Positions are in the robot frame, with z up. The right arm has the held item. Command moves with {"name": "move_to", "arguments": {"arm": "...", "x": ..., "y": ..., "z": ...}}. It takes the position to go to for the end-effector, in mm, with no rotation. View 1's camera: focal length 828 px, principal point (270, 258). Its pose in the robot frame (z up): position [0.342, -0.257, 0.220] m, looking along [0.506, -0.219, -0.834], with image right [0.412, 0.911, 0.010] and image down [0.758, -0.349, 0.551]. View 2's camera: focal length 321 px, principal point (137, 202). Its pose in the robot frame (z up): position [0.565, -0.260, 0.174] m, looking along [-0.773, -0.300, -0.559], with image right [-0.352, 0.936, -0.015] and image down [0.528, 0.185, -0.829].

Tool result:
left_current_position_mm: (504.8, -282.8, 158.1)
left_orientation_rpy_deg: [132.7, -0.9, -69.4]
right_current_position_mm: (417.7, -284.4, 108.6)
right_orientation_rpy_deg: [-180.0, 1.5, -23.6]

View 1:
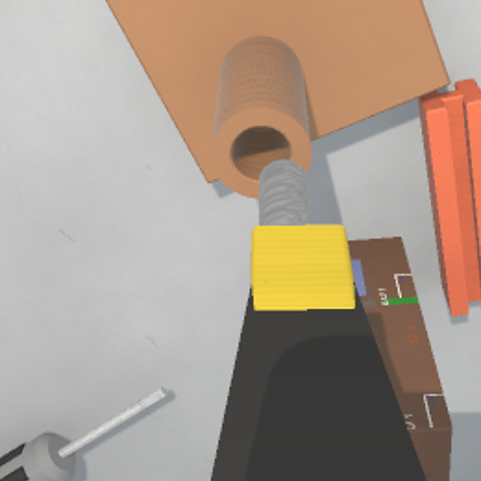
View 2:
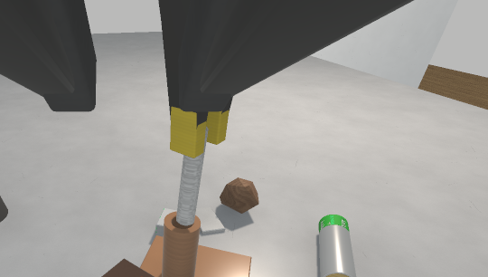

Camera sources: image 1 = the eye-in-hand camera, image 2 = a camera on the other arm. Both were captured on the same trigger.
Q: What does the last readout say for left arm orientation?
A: [132.7, -0.9, -69.4]
